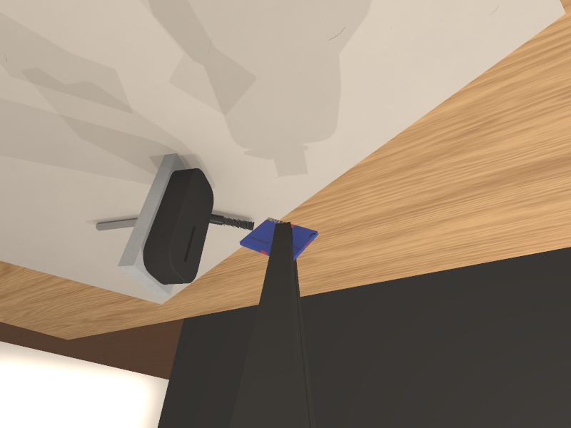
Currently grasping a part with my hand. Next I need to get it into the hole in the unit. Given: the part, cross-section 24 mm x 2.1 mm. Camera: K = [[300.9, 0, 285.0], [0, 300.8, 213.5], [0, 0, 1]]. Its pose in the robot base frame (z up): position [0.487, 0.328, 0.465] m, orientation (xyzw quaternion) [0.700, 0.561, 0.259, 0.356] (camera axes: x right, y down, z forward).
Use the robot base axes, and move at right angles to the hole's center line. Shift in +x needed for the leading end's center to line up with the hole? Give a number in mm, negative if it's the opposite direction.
+9
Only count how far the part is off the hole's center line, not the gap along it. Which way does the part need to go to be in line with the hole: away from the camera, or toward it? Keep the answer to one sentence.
It needs to go away from the camera.
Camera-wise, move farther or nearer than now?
Farther
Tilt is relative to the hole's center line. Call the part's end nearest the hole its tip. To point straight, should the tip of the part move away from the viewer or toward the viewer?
toward
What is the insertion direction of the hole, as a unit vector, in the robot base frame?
[-0.05, -1.00, 0.00]
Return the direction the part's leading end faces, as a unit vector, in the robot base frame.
[0.11, -0.87, -0.48]
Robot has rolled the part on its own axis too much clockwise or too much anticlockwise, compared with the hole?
clockwise
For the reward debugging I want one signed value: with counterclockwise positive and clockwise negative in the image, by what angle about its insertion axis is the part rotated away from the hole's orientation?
-19°
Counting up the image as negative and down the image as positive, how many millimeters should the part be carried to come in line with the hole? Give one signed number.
+4 mm
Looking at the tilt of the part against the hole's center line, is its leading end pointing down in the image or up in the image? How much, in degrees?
up, 18°
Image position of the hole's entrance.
(190, 242)
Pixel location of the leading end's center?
(254, 230)
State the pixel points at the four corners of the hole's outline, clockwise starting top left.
(193, 224), (195, 226), (185, 262), (183, 260)
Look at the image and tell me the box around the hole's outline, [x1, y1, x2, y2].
[183, 224, 195, 262]
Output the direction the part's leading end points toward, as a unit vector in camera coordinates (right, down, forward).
[-0.80, -0.21, 0.56]
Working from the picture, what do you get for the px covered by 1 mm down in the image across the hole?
1.7
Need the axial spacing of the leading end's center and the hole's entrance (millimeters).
41 mm
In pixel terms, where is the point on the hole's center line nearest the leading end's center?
(259, 237)
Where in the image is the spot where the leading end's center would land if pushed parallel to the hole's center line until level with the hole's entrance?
(182, 236)
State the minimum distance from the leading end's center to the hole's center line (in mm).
9 mm
